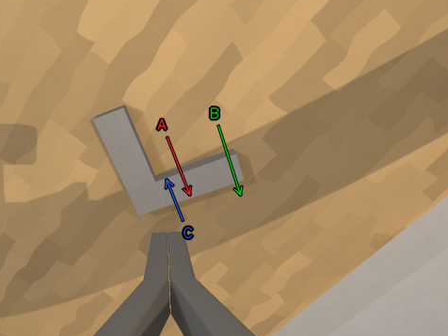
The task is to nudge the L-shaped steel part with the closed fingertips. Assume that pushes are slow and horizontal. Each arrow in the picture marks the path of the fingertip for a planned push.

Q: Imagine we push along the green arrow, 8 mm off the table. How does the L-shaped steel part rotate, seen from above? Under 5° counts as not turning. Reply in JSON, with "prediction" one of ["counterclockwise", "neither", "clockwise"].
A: {"prediction": "clockwise"}

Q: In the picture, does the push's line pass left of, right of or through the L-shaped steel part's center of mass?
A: Right of it

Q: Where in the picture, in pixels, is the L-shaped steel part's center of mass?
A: [161, 169]

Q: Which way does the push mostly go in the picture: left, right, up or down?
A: down

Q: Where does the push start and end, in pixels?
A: From [218, 125] to [240, 194]
